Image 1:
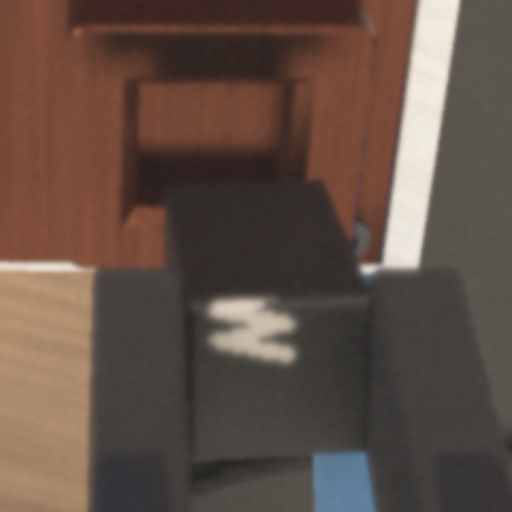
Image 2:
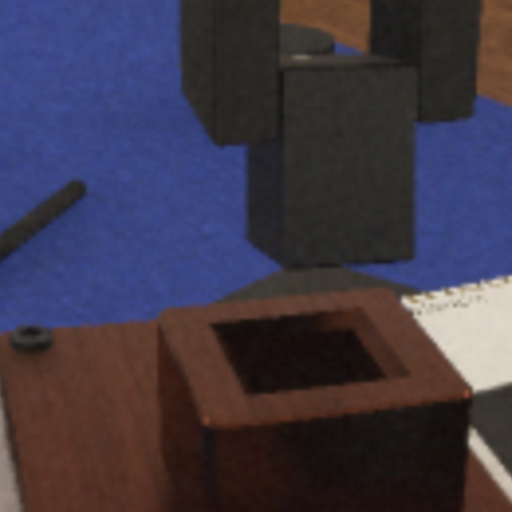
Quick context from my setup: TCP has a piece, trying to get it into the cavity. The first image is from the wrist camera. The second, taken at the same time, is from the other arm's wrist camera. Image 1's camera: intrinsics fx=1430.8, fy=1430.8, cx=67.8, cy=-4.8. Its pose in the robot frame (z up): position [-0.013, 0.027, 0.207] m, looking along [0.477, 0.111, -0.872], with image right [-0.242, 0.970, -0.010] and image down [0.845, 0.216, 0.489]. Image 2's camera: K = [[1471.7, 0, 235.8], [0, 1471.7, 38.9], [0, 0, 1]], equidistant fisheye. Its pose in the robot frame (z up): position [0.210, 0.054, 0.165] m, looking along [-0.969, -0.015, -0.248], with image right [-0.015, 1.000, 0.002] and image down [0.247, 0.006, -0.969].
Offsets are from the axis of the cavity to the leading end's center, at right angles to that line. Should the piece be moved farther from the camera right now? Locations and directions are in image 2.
Yes

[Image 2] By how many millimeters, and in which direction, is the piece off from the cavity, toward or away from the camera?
1.2 mm toward the camera

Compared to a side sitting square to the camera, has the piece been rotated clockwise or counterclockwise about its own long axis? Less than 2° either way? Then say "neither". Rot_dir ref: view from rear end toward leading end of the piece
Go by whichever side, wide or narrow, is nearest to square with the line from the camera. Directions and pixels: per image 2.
counterclockwise

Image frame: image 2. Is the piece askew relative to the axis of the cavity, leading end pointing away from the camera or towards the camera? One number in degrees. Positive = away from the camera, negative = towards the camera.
-10

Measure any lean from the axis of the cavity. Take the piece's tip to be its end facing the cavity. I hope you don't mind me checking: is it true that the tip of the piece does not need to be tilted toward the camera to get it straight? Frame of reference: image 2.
Yes

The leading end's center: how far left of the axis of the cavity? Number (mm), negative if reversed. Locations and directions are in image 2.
-2.0

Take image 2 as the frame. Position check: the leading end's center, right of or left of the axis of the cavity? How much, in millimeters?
right, 2.0 mm

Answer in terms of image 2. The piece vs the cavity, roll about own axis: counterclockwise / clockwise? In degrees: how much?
counterclockwise, 2°

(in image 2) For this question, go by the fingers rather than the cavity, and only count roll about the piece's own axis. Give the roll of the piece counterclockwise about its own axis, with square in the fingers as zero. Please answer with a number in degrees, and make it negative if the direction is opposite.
1
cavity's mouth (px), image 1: (215, 157)
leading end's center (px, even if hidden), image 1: (241, 250)
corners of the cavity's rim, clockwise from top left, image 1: (140, 92), (297, 93), (286, 218), (136, 217)
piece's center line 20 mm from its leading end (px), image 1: (277, 377)
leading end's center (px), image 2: (327, 253)
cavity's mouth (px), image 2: (307, 349)
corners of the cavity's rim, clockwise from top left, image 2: (226, 327), (352, 314), (393, 371), (257, 387)
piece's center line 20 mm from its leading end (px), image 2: (328, 66)
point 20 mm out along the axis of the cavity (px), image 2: (310, 179)
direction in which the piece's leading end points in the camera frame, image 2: [0.00, 1.00, 0.07]
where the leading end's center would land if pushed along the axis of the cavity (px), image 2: (325, 354)
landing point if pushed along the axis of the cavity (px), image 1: (230, 171)
